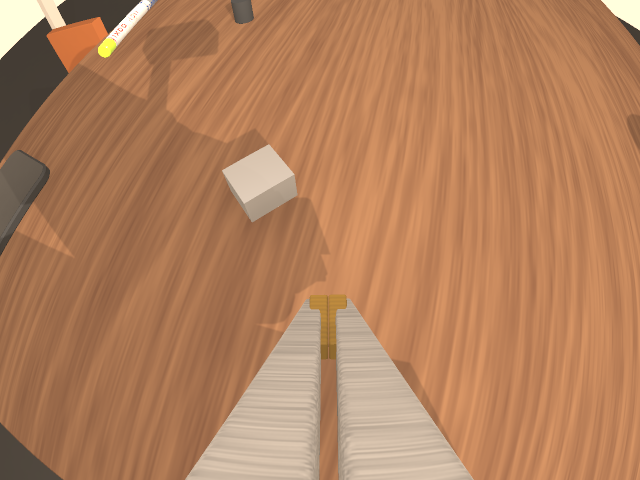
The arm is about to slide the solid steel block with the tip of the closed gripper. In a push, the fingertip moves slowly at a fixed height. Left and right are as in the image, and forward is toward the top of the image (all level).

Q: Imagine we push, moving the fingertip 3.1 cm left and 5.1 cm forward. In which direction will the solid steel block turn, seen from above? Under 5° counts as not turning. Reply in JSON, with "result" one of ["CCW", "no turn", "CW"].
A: {"result": "CW"}
